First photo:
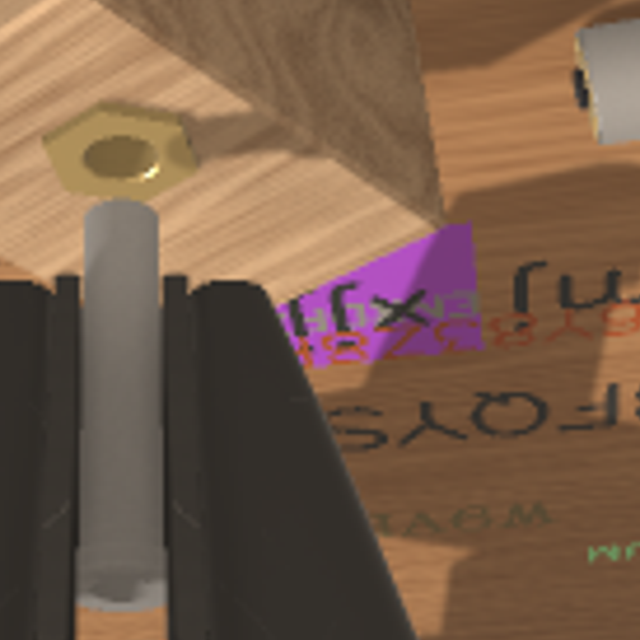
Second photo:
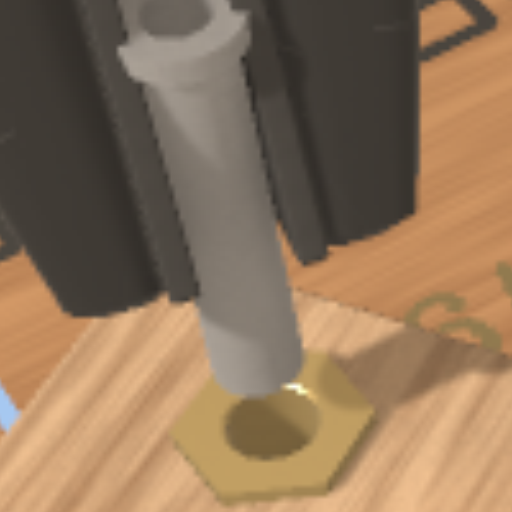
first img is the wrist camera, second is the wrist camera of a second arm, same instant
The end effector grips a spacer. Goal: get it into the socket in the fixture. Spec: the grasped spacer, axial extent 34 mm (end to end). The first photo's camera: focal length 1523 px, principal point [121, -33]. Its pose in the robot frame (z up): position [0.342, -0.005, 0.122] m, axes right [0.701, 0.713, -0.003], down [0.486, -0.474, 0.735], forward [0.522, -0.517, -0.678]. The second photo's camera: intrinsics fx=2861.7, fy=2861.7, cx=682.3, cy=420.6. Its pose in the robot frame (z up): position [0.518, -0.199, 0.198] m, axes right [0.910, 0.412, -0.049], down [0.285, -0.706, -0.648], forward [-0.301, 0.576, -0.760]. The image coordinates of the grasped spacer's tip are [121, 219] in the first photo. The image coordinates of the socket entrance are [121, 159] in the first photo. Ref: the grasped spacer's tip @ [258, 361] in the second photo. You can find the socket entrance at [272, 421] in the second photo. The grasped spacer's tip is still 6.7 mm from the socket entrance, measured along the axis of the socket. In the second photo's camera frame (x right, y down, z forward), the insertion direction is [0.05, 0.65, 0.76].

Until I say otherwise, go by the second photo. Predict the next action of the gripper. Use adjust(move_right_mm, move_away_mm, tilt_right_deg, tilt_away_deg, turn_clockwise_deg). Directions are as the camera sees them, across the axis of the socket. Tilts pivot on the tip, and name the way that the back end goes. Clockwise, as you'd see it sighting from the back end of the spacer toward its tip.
adjust(0.0, 0.0, 0, 0, 0)

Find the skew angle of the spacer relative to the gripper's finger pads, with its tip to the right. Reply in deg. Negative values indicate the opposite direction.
0
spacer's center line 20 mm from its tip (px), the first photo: [121, 424]
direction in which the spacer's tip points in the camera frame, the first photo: [0.00, -0.74, 0.67]
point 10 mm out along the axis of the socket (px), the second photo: [250, 330]
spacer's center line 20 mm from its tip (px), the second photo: [212, 165]
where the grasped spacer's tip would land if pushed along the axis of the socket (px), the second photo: [272, 421]
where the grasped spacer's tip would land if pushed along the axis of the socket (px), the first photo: [121, 160]

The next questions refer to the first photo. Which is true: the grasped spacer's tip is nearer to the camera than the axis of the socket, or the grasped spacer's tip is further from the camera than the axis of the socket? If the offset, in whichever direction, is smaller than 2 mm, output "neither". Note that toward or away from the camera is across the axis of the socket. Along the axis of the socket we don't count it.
neither
